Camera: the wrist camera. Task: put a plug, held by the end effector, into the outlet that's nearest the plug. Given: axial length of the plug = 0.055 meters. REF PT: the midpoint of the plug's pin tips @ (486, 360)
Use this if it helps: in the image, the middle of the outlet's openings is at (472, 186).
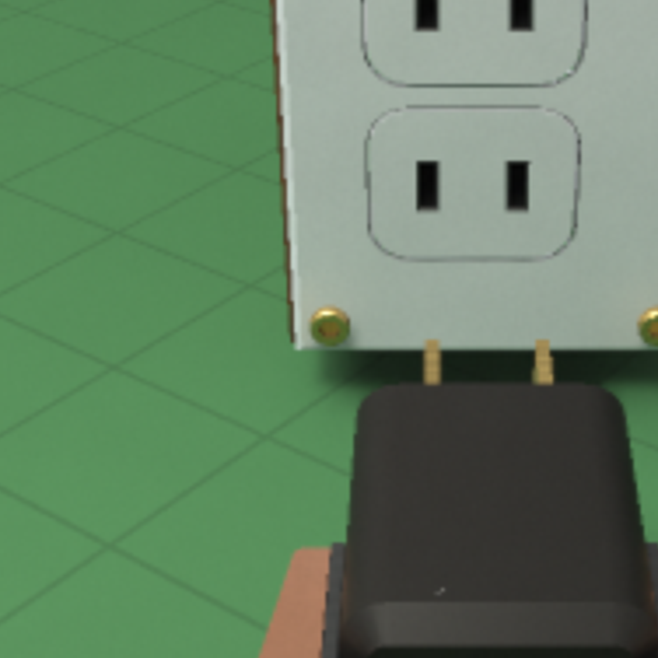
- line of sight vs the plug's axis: 33°
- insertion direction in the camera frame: [0.00, -0.55, 0.84]
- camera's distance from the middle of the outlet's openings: 24.4 cm
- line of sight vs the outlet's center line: 27°
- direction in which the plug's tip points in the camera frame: [0.00, -0.55, 0.84]
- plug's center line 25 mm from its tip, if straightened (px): (491, 488)
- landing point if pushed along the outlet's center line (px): (479, 167)
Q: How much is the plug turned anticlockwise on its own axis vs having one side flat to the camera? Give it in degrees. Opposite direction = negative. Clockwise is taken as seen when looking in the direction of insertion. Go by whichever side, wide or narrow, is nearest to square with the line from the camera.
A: -3
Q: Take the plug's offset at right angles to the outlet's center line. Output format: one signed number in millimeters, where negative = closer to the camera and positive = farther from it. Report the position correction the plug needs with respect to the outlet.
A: 3
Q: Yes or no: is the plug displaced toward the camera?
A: Yes
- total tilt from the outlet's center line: 0°
